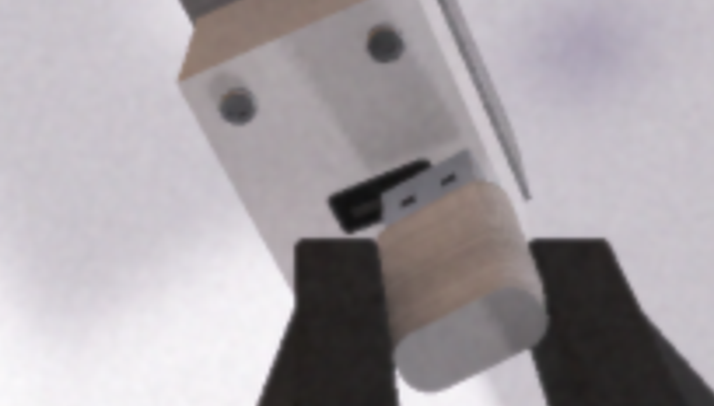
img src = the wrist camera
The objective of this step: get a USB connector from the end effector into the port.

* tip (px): [432, 185]
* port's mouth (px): [385, 196]
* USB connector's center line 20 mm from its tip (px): [451, 264]
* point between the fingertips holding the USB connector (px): [449, 280]
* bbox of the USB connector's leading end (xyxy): [379, 146, 486, 223]
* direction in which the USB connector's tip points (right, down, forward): [0.00, -0.45, 0.89]
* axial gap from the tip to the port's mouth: 3 mm
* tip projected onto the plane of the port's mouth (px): [431, 174]

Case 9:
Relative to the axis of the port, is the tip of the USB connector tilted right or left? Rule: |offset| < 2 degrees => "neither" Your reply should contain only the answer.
left

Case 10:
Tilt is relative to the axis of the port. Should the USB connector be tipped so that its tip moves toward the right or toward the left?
Its tip should move toward the right.

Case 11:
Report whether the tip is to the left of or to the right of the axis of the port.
right

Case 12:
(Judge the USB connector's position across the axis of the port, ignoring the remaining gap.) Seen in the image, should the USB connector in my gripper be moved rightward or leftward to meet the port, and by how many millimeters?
Leftward, 6 mm

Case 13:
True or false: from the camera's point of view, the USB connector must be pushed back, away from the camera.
True

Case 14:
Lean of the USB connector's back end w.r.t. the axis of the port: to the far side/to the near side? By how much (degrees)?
1.7 degrees to the near side

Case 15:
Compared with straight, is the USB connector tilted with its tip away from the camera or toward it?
It's tilted with its tip away from the camera.

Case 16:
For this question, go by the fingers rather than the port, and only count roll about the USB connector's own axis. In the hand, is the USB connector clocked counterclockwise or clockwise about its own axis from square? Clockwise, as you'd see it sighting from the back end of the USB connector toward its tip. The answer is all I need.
counterclockwise

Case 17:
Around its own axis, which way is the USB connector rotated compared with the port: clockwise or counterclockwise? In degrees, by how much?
6.0 degrees counterclockwise

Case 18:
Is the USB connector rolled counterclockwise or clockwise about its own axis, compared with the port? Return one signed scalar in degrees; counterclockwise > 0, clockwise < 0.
6.0
